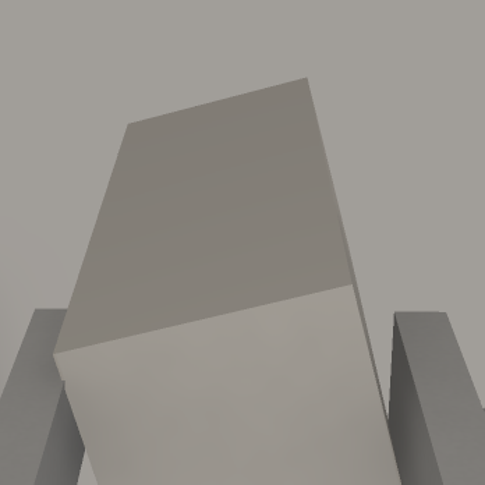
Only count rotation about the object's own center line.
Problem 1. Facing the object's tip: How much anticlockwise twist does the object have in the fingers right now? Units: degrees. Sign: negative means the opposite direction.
-15

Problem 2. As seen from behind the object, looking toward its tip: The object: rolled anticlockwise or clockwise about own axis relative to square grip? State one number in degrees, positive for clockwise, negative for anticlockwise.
-15
